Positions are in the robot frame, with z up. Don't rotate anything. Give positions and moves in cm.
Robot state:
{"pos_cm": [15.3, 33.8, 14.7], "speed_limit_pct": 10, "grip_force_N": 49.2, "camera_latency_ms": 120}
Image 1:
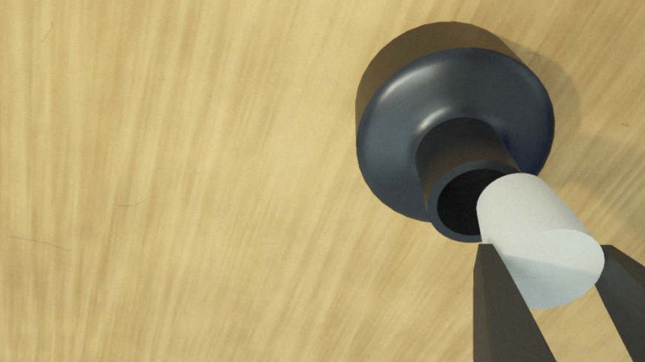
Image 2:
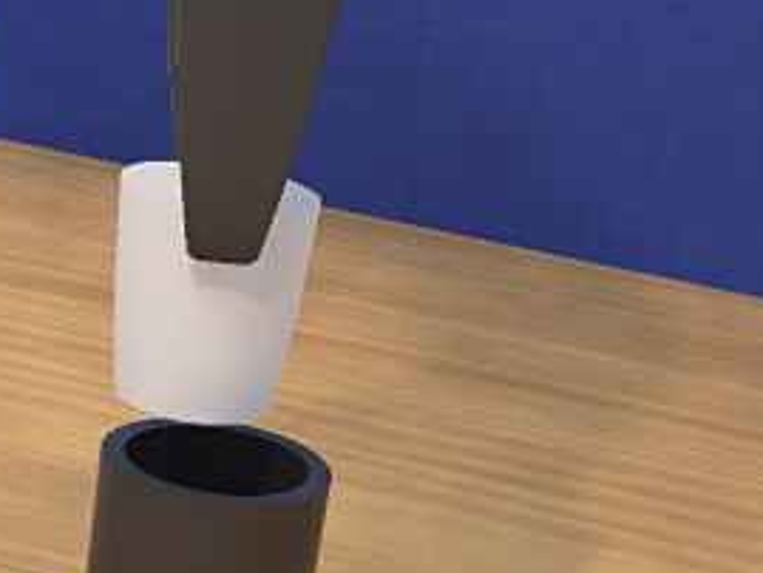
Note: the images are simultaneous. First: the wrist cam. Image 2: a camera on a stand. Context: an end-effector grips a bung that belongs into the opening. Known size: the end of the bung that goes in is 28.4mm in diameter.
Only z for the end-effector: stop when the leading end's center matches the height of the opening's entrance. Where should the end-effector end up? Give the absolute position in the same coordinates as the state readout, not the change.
[15.3, 33.8, 14.1]
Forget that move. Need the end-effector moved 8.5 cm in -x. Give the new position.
[6.8, 33.8, 14.7]
